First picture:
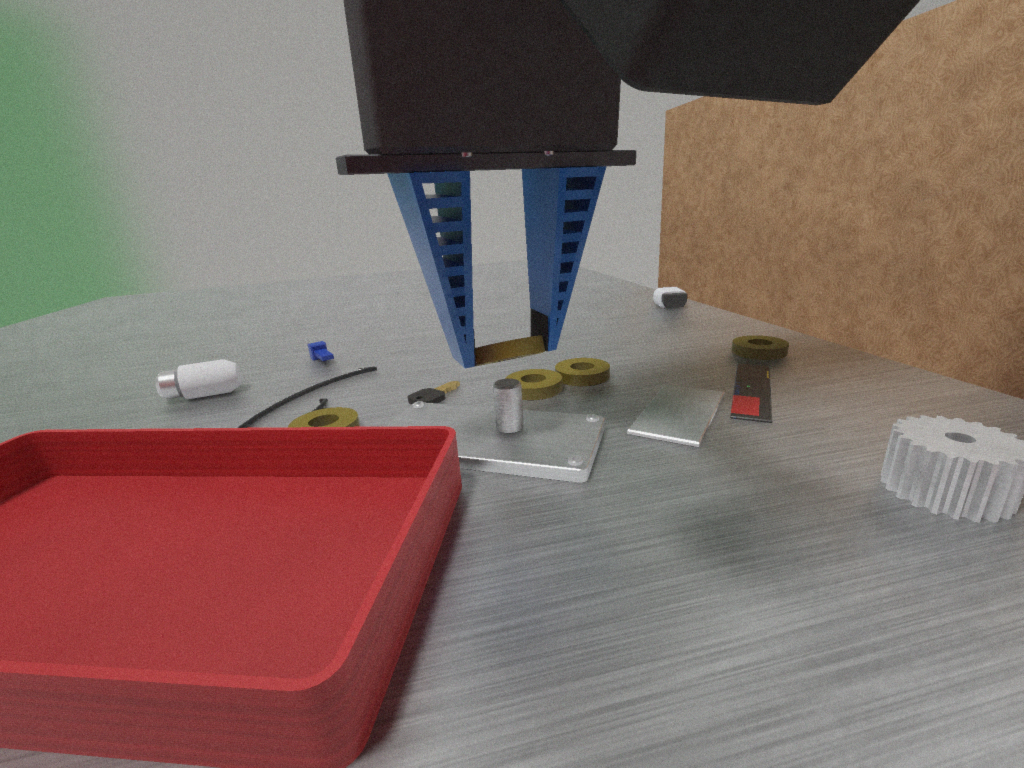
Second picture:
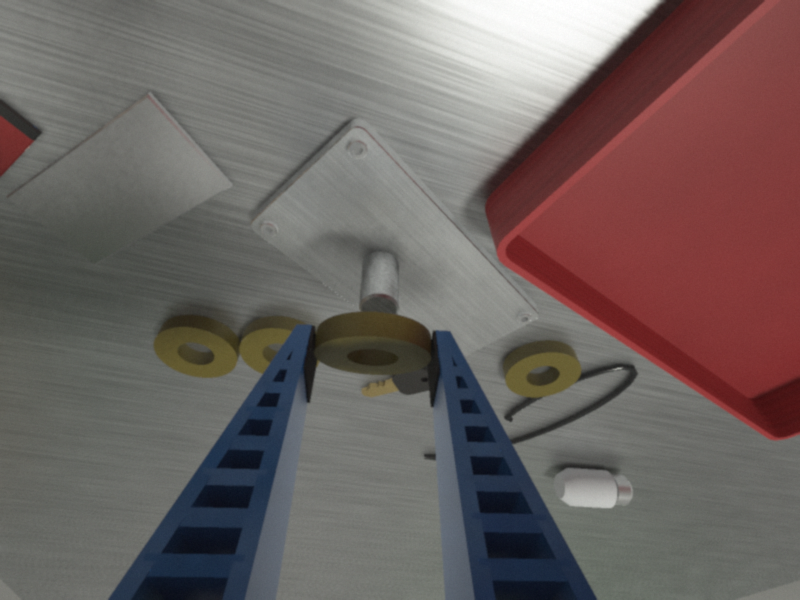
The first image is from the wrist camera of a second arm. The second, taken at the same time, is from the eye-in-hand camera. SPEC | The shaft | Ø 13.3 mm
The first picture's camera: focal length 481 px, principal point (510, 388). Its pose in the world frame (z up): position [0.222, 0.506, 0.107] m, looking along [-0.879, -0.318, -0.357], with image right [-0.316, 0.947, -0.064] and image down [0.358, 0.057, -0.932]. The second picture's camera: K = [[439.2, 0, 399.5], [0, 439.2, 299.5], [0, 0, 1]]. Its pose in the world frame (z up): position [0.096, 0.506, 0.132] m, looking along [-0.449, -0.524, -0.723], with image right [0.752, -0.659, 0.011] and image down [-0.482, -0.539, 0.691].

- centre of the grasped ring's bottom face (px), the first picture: (507, 359)
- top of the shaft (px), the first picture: (506, 382)
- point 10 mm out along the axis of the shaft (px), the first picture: (505, 362)
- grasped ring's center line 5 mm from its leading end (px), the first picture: (505, 348)
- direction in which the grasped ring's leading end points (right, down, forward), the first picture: [0.20, 0.98, 0.04]
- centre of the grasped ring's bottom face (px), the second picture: (374, 334)
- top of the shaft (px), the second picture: (379, 309)
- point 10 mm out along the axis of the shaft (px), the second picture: (378, 332)
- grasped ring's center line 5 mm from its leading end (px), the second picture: (373, 350)
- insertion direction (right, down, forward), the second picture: [-0.01, -0.69, 0.72]
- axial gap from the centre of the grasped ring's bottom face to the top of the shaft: 11.0 mm
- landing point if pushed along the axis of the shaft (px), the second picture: (375, 309)
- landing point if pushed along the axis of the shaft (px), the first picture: (509, 382)

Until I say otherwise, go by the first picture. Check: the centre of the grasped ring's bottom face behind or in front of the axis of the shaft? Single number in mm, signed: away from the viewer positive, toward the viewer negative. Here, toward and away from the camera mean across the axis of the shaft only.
+0.5

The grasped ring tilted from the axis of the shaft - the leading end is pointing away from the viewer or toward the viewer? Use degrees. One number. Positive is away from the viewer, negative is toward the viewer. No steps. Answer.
-19

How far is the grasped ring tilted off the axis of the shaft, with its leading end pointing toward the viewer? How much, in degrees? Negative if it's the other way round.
+19

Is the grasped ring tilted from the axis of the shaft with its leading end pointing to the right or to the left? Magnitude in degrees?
right, 7°

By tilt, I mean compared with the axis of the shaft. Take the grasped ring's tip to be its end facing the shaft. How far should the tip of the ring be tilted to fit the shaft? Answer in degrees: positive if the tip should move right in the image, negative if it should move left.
-7°

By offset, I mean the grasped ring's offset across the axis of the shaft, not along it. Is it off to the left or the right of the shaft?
right

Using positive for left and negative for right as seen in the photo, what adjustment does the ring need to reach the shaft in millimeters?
+1.2 mm
